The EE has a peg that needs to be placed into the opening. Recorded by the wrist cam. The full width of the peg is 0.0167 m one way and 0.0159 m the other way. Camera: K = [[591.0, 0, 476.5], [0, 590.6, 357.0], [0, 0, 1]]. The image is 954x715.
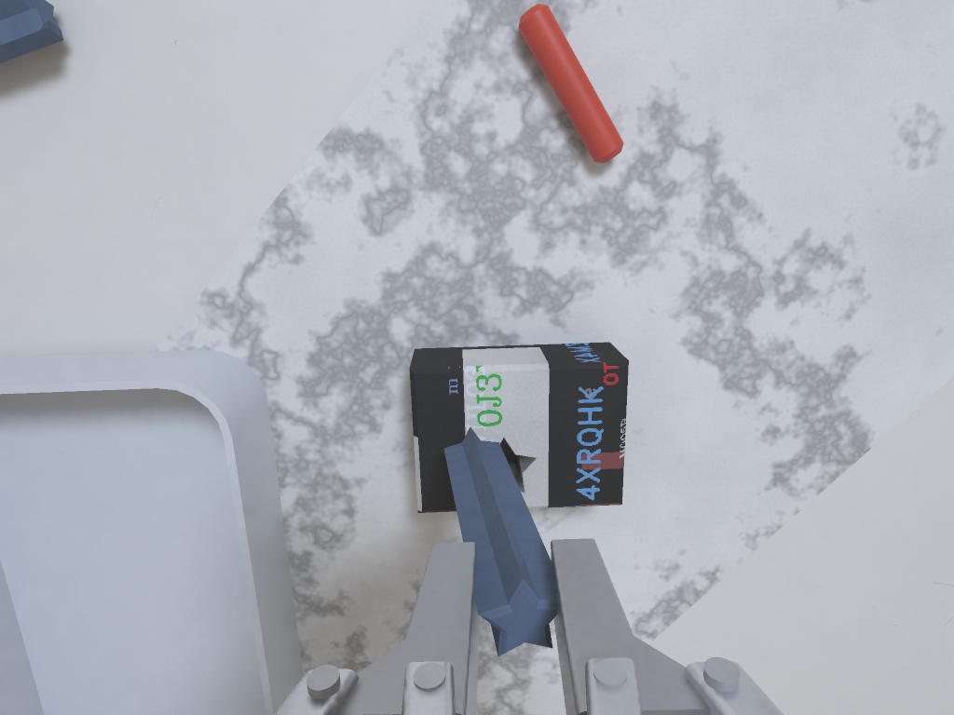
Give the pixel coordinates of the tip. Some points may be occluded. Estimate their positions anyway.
(471, 452)
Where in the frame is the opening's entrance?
(504, 469)
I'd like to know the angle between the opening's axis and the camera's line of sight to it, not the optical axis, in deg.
27
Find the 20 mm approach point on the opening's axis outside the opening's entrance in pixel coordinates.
(509, 500)
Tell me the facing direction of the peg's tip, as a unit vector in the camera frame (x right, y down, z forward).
[-0.14, -0.26, 0.96]
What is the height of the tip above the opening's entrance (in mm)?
8
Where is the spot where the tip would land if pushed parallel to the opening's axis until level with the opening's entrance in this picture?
(470, 440)
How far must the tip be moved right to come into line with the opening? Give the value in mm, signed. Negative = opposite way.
9
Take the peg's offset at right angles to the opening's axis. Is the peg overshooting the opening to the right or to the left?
left
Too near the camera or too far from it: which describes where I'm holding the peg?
Too near the camera.
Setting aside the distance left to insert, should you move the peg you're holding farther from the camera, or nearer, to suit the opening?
Farther
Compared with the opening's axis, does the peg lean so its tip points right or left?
left
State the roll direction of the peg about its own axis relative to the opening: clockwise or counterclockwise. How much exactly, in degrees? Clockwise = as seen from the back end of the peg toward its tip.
2° counterclockwise
